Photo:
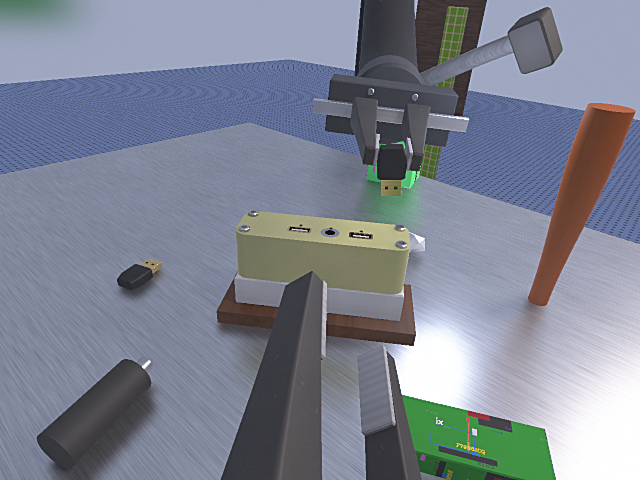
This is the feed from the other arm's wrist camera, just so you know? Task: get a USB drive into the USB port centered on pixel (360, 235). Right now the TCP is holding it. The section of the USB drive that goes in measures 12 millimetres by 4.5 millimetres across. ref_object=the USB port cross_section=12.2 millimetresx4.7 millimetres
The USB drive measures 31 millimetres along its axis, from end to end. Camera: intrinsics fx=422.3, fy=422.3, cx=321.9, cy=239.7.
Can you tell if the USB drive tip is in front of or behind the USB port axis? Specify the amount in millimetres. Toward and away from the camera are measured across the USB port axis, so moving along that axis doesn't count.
Behind, 17 mm

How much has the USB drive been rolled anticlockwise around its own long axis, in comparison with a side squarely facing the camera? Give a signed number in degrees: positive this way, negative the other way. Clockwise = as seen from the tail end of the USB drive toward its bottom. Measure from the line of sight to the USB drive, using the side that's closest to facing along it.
1

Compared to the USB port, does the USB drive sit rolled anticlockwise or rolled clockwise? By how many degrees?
0 degrees

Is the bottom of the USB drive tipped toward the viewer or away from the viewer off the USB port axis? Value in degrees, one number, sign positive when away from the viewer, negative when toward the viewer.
8

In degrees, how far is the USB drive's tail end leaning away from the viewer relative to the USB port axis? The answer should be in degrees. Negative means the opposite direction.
-8

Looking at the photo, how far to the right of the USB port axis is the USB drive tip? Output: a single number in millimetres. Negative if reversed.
15

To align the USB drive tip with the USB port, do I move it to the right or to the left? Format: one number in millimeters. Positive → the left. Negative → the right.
15

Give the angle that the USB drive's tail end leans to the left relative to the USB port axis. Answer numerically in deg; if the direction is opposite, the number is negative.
6

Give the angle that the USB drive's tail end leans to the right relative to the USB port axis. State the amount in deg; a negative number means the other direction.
-6
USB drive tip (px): (390, 194)
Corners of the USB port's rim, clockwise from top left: (350, 232), (371, 234), (371, 238), (350, 236)
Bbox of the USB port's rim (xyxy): [350, 232, 371, 238]
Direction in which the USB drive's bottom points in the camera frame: [0.08, 0.80, 0.60]
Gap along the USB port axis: 21 mm
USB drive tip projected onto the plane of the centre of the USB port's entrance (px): (386, 225)
